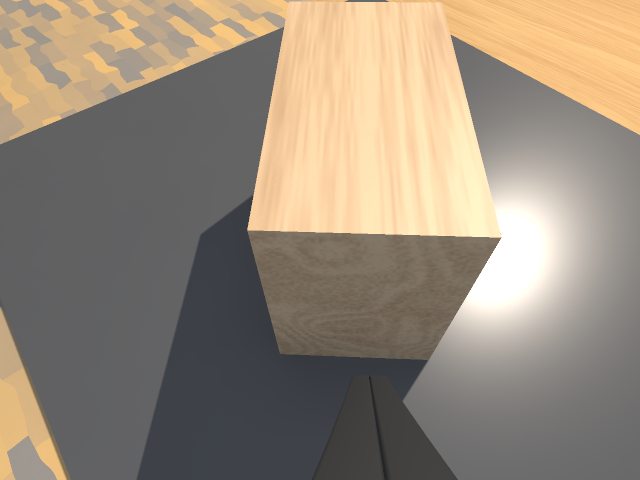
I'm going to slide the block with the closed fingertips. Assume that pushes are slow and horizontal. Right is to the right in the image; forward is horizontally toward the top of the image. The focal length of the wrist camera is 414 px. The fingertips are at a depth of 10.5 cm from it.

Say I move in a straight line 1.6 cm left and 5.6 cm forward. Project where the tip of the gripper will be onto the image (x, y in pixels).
(308, 218)

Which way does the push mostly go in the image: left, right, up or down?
up

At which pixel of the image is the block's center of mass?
(359, 182)

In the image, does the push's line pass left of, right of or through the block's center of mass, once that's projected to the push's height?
Left of it

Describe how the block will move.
It slides, and turns clockwise by about 10° (seen from above).
